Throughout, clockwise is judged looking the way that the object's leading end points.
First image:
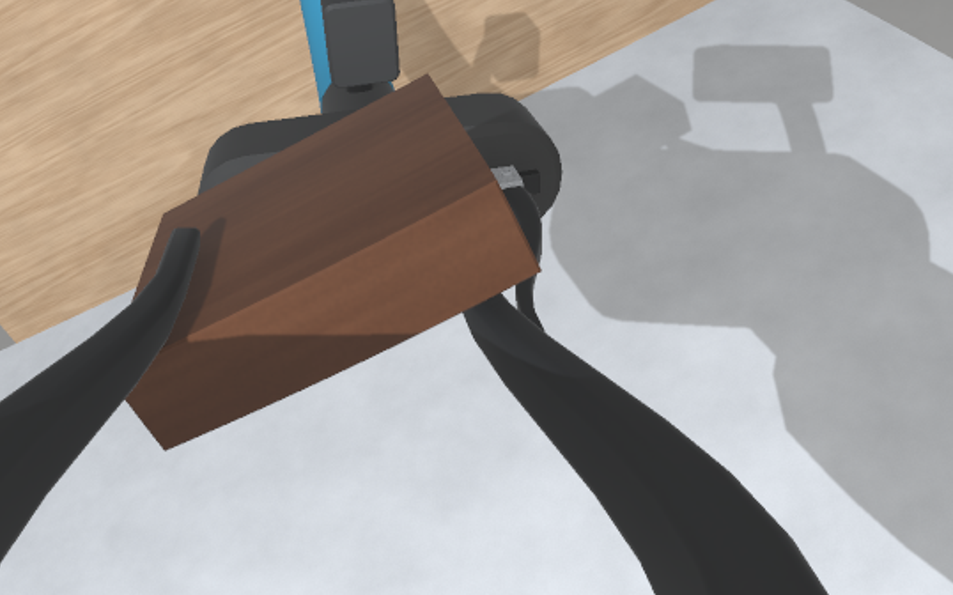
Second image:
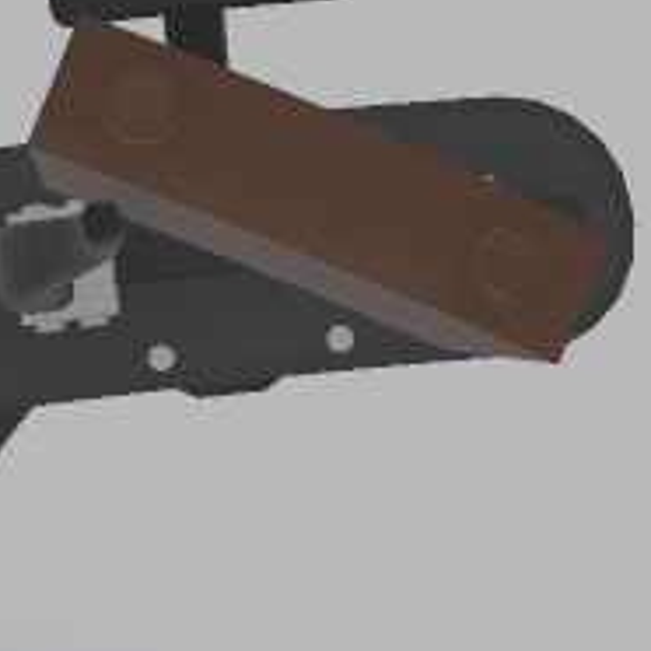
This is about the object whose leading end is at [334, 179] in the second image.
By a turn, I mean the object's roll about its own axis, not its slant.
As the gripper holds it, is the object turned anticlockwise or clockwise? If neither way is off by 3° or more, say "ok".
Anticlockwise
